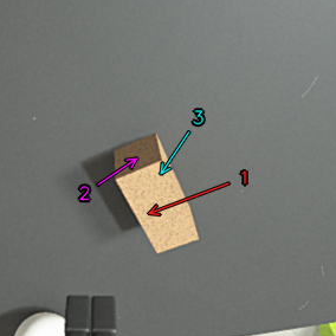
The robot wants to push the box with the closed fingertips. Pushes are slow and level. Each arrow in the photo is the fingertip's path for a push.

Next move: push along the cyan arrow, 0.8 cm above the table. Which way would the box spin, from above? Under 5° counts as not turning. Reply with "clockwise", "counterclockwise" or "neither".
counterclockwise
